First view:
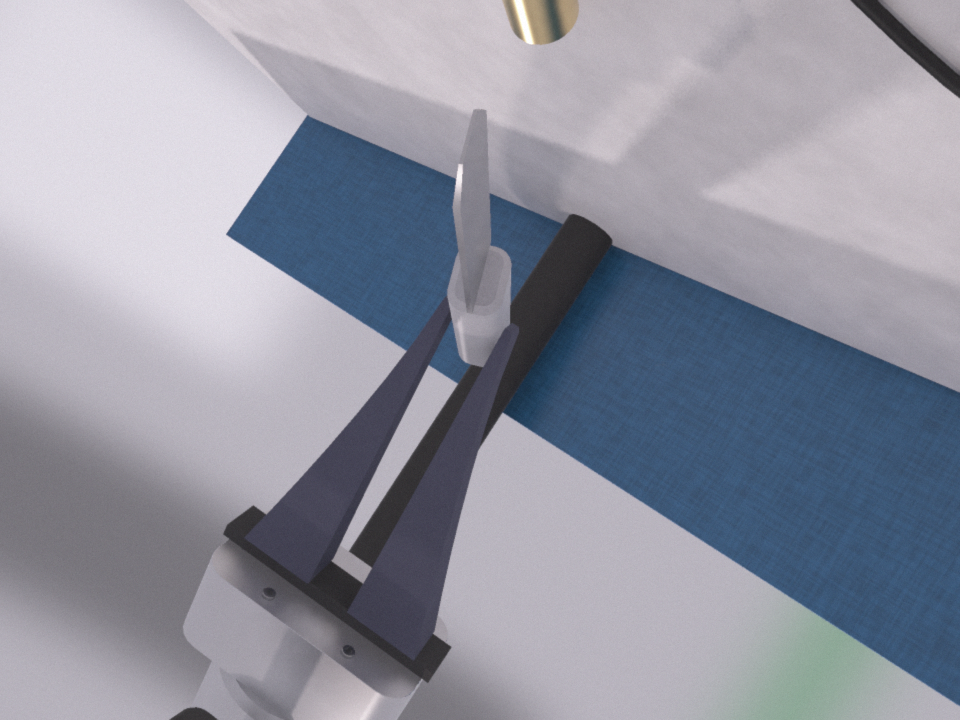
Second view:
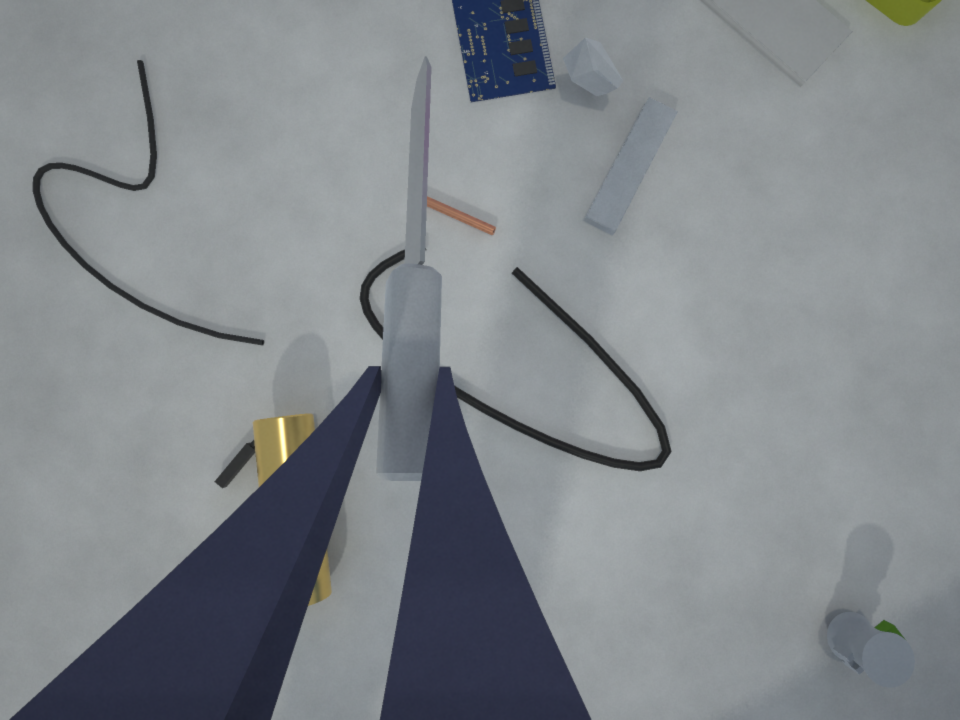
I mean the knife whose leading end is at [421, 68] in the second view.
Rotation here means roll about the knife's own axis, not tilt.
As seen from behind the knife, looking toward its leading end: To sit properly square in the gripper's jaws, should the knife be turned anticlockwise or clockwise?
anticlockwise
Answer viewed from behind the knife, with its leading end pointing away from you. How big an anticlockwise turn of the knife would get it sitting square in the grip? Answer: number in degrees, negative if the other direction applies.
20
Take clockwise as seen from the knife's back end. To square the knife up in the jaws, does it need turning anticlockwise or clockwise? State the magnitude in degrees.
anticlockwise, 20°
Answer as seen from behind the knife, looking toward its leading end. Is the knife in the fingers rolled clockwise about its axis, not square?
yes
